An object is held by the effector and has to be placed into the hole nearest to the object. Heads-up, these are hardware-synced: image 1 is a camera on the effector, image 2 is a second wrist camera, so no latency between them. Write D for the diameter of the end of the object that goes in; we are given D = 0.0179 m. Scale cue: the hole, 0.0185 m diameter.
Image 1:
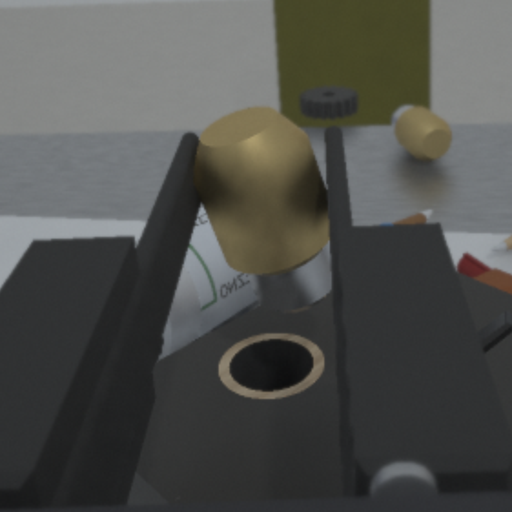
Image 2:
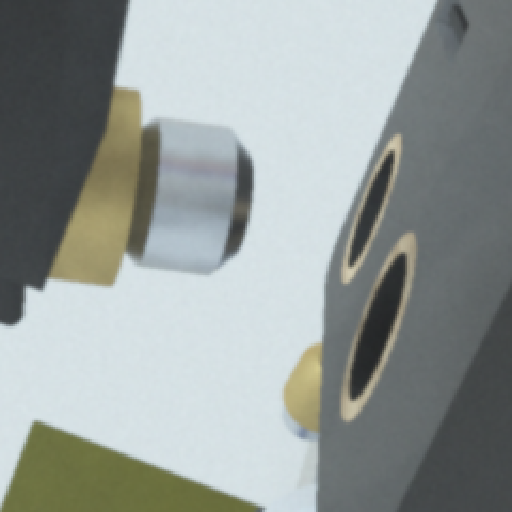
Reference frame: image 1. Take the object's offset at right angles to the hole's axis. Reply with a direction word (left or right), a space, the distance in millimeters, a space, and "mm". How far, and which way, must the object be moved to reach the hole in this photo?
left 7.3 mm

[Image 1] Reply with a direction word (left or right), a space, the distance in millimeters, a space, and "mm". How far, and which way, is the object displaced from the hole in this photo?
right 7.3 mm

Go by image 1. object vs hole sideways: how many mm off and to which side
7.3 mm, right

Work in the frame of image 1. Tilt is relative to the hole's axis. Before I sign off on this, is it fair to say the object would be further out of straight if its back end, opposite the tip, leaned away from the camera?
No

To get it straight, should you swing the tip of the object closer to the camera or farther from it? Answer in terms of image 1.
closer

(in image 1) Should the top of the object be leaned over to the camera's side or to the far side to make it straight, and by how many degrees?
To the far side, 4 degrees.

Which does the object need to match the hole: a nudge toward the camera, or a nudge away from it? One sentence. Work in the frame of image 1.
It needs a nudge away from the camera.

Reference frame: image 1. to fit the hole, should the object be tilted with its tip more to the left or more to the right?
left

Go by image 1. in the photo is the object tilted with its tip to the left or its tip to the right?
right
